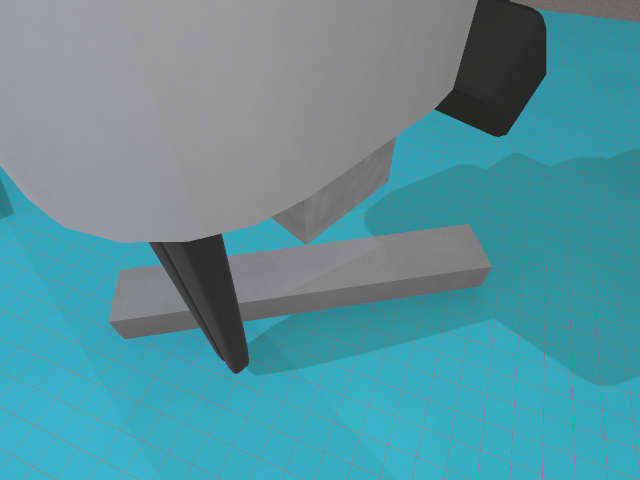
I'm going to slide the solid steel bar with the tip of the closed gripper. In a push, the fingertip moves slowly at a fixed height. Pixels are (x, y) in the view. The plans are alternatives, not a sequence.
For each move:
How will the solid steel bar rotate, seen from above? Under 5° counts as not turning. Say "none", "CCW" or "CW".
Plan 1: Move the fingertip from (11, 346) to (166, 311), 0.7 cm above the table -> none
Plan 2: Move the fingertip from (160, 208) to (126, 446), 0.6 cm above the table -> CCW
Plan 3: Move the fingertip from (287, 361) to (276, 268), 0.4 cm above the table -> CW
